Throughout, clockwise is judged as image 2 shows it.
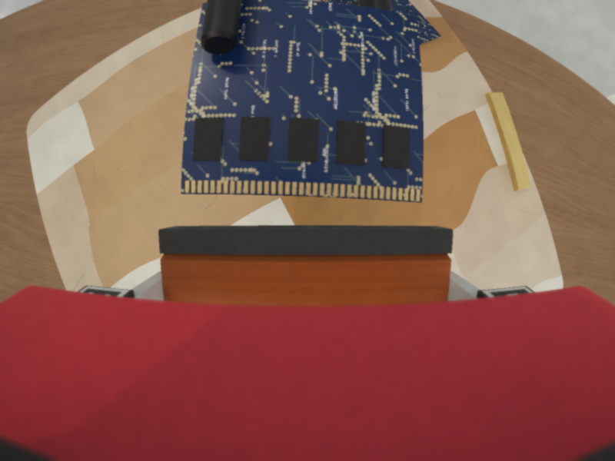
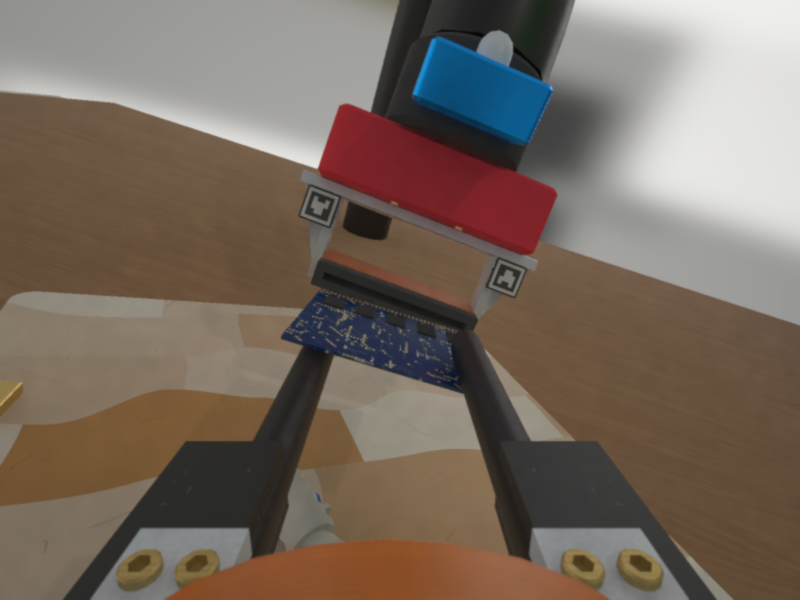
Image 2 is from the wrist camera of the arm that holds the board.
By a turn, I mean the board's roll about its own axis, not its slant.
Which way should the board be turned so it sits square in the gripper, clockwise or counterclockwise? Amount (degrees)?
Counterclockwise, 17 degrees
